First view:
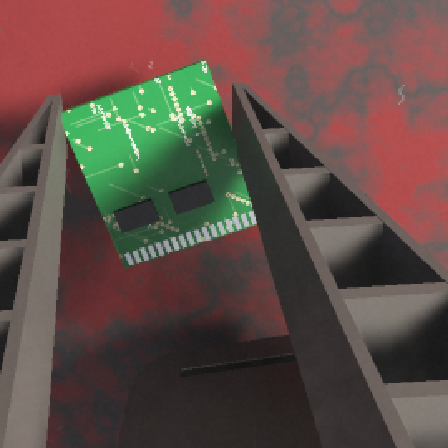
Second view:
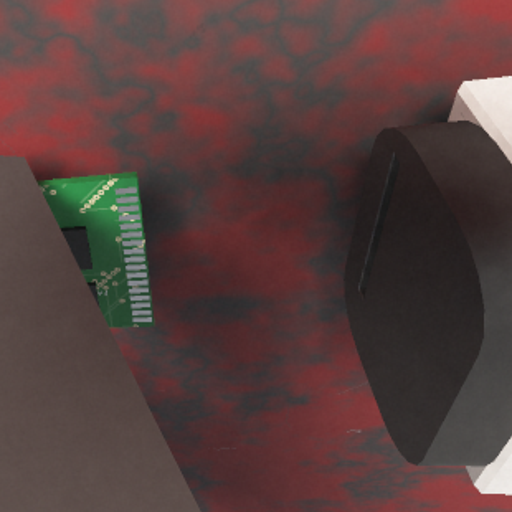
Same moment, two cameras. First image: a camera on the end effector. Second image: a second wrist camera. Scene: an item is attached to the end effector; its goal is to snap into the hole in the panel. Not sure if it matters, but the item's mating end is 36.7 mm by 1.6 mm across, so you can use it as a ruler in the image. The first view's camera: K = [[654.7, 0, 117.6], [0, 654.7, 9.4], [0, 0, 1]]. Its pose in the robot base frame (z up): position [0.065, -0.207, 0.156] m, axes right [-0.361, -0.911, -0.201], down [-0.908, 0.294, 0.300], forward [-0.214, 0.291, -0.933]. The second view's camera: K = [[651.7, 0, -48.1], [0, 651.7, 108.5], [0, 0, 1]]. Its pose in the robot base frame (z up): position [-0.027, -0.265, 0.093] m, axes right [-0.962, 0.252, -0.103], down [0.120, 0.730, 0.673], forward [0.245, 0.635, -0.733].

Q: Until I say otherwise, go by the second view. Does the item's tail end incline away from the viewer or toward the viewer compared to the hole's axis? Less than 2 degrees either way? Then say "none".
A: none

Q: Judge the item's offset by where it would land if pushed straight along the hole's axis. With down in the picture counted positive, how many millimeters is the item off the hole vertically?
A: 1.0 mm

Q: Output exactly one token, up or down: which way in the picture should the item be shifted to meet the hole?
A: up

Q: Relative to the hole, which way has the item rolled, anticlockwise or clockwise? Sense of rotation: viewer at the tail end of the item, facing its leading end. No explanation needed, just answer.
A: Anticlockwise
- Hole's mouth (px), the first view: (248, 363)
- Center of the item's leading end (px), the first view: (194, 243)
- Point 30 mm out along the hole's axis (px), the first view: (209, 268)
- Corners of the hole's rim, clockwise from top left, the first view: (181, 369), (319, 349), (320, 356), (180, 376)
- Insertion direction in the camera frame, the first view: [0.36, 0.91, 0.21]
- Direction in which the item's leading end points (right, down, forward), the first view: [0.36, 0.91, 0.21]
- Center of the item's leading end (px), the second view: (146, 254)
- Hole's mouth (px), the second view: (376, 233)
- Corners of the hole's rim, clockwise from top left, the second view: (393, 153), (399, 164), (362, 299), (358, 288)
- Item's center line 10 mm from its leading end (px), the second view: (91, 257)
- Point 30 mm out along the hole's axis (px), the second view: (190, 245)
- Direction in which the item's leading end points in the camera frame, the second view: [0.96, -0.12, -0.25]
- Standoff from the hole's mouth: 37.9 mm
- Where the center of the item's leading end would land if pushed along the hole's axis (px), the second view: (376, 239)
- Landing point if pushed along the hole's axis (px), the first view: (243, 365)
